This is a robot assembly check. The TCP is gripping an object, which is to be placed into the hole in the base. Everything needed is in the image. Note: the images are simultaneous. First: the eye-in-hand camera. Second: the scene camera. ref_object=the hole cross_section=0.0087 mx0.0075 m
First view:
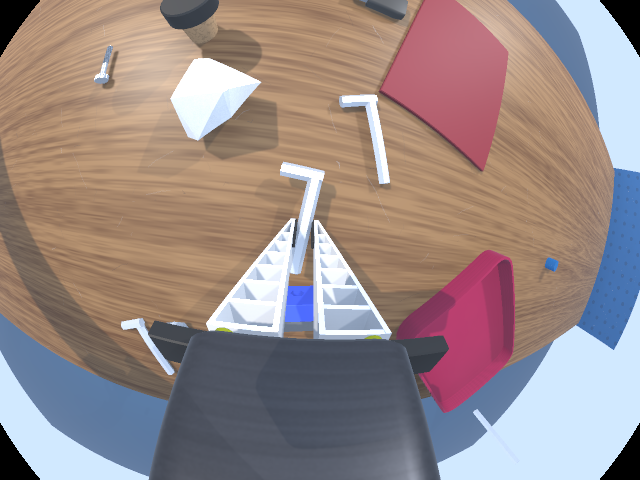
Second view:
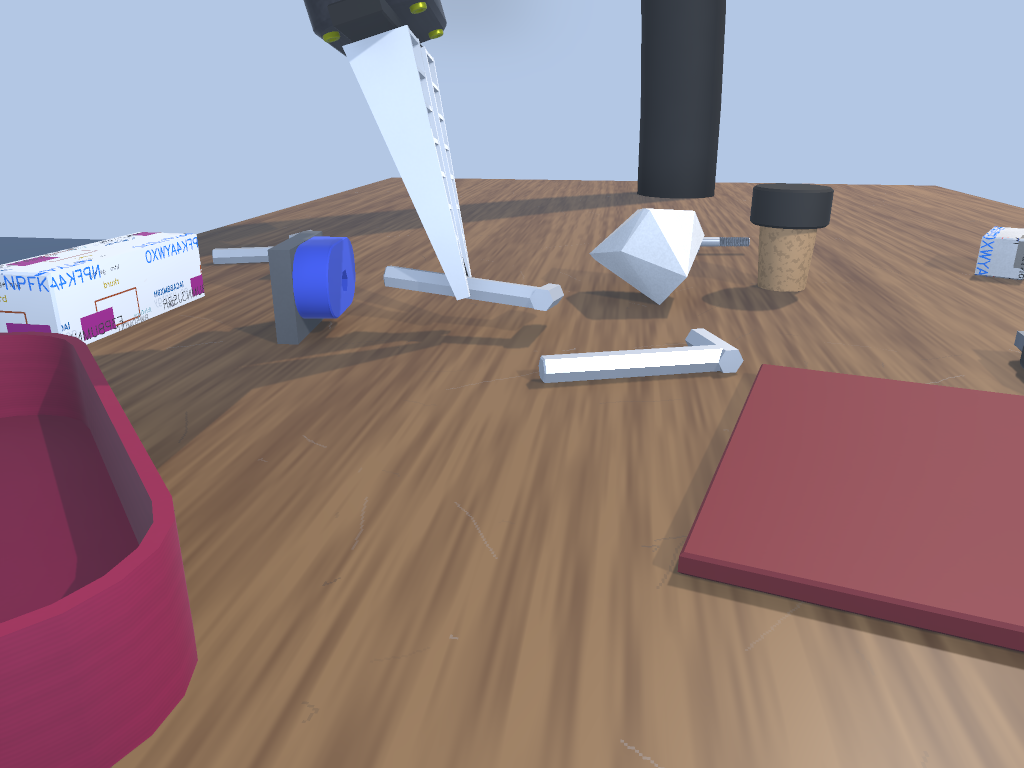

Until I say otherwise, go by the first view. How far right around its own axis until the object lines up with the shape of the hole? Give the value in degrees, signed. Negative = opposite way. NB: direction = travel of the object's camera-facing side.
7.2
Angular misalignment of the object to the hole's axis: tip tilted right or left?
left
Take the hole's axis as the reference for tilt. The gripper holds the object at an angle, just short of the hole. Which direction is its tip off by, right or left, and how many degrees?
Left, 11.1 degrees
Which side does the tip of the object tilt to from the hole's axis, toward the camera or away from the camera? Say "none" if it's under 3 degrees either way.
toward
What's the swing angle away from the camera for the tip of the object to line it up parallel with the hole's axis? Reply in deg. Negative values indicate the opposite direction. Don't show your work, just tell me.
6.2
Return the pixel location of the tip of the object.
(293, 272)
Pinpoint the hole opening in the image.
(297, 293)
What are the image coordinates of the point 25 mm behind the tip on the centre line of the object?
(303, 229)
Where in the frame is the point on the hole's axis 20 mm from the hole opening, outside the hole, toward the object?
(297, 261)
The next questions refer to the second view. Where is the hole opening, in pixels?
(344, 281)
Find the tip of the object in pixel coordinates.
(386, 275)
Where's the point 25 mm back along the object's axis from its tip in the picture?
(457, 286)
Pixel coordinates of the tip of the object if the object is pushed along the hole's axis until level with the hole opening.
(346, 275)
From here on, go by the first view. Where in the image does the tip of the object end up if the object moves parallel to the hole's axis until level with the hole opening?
(293, 294)
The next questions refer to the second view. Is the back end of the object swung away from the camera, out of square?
No
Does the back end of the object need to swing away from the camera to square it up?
Yes
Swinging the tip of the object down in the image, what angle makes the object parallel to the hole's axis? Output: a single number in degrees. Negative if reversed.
7.5
